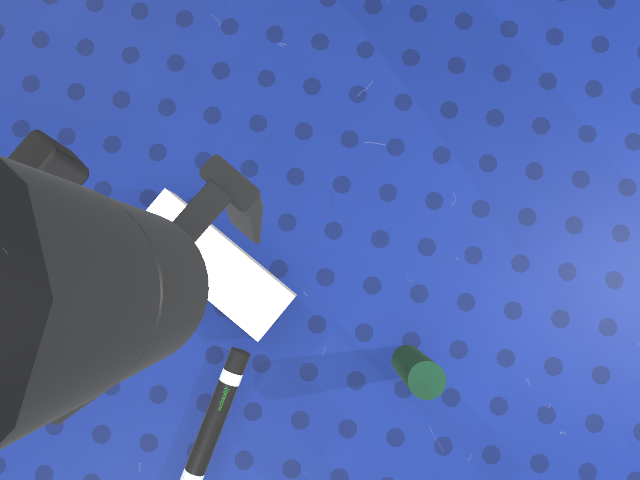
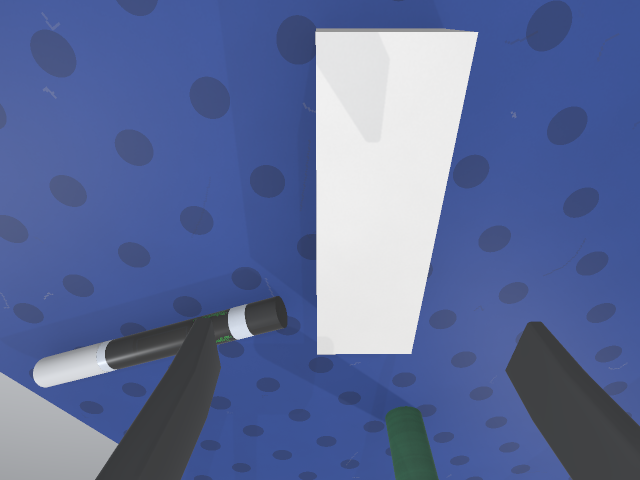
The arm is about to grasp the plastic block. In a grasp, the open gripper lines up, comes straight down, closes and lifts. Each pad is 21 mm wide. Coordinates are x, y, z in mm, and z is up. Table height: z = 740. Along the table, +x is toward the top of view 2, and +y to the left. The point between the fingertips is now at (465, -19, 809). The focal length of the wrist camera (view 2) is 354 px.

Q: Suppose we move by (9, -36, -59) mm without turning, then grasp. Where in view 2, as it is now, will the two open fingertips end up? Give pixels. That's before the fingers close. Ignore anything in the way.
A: (336, 212) and (540, 216)

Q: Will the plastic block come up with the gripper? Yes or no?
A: No
